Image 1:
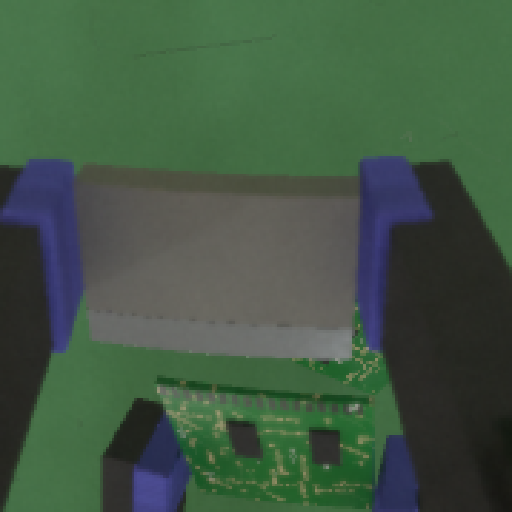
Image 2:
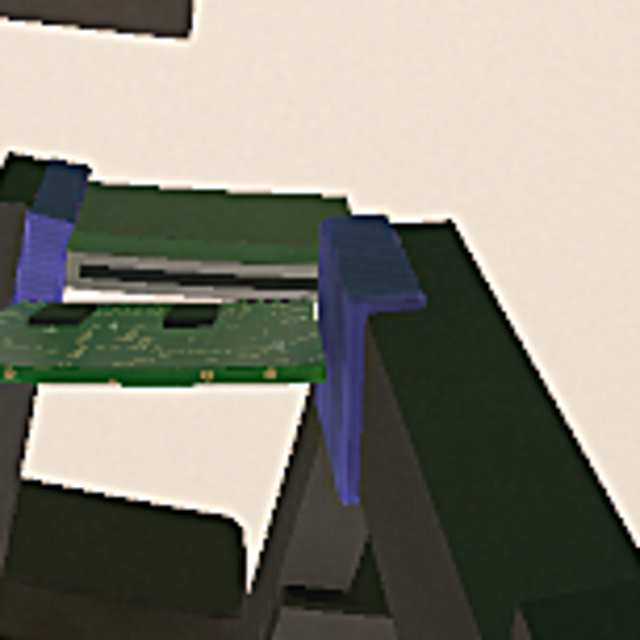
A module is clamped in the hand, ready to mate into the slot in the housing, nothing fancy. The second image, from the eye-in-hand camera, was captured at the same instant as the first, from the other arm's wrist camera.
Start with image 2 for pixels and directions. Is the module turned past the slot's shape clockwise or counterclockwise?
counterclockwise
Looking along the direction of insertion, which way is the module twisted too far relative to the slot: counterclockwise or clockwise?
counterclockwise
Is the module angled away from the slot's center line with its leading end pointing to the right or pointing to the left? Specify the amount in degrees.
4 degrees right
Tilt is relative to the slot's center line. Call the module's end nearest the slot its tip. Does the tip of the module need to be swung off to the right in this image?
No.
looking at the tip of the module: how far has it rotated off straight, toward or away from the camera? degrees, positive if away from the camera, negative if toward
+16°
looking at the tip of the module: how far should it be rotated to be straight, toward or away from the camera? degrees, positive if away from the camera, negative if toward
-16°
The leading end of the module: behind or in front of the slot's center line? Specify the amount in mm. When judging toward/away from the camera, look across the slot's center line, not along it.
1 mm in front
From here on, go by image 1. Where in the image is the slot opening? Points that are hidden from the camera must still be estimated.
[221, 344]
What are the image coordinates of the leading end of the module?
[262, 392]
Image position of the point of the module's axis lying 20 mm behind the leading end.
[273, 443]
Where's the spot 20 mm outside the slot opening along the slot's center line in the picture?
[223, 426]
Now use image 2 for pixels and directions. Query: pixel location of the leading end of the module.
[165, 307]
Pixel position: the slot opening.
[216, 280]
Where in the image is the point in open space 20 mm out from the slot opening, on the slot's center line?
[217, 343]
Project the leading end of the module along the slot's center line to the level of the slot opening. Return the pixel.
[169, 274]
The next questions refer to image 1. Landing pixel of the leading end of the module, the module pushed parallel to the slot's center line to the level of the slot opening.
[262, 344]
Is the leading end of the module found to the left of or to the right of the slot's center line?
Right
